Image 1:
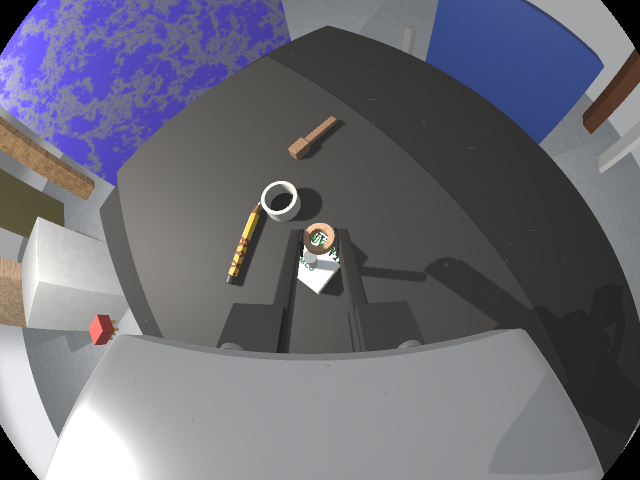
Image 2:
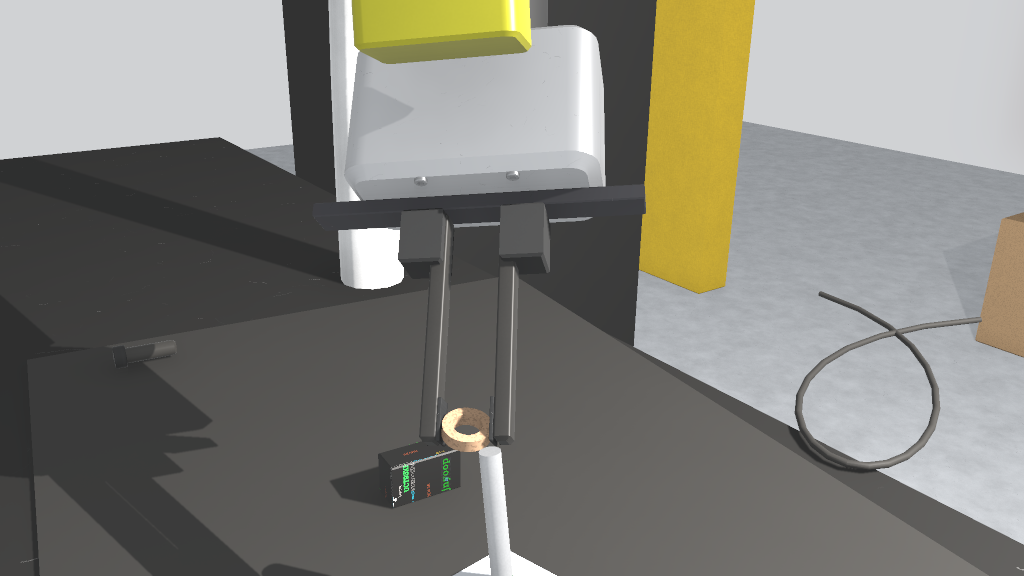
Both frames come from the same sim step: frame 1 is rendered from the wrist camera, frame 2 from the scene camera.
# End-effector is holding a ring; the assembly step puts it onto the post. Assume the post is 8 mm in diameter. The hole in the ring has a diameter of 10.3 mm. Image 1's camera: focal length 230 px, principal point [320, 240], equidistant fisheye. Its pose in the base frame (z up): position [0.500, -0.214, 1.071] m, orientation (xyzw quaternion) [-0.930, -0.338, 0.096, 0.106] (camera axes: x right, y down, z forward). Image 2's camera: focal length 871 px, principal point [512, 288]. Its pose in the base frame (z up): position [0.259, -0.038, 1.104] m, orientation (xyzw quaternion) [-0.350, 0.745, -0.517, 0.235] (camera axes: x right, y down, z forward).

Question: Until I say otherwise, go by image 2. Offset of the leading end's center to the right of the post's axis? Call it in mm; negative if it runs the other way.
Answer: -7.5
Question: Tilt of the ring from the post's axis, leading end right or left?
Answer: Left
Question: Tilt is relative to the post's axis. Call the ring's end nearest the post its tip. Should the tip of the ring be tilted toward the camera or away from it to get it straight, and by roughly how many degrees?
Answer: Toward the camera, 19°
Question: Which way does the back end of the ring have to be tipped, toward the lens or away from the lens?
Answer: Away from the lens
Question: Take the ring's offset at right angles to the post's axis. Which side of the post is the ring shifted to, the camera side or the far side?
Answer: The camera side, 6.0 mm.
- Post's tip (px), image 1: [310, 256]
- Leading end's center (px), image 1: [320, 240]
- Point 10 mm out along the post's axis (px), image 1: [309, 254]
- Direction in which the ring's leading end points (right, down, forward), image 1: [0.21, 0.44, 0.87]
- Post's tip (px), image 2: [489, 451]
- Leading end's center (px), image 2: [466, 435]
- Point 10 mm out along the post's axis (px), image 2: [487, 425]
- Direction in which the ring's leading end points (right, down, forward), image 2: [-0.08, 0.84, 0.54]
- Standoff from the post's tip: 9.9 mm
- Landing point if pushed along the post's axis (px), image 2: [469, 461]
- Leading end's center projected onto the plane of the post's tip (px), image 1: [320, 243]
